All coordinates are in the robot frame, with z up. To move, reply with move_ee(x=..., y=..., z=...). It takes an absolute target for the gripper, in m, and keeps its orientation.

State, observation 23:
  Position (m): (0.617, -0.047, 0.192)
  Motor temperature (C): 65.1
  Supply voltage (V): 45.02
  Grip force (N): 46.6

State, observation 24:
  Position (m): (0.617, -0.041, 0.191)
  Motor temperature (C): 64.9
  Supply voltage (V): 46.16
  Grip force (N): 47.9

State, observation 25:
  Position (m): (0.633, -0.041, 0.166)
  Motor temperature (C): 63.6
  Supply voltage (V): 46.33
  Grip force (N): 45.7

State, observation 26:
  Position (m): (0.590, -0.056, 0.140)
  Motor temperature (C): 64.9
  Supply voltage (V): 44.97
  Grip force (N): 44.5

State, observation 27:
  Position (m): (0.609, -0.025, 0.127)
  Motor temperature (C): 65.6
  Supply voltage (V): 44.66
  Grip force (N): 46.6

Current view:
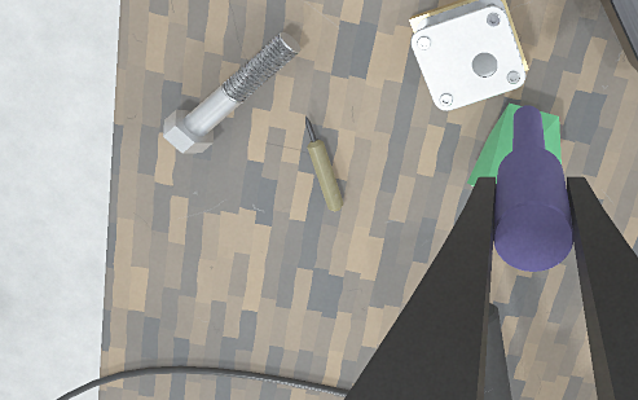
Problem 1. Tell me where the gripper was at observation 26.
(0.590, -0.056, 0.140)
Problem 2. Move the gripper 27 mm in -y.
move_ee(x=0.609, y=-0.052, z=0.127)
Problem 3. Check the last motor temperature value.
65.6 C
